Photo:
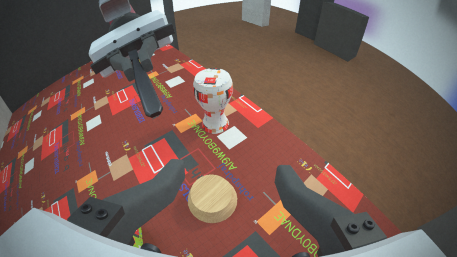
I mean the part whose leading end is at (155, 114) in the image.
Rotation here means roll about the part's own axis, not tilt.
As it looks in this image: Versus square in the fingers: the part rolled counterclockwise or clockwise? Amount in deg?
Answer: Clockwise, 9 degrees

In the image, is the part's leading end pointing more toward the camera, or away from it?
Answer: Toward

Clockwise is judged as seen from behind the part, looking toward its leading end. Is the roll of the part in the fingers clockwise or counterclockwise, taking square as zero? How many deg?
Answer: Counterclockwise, 9 degrees
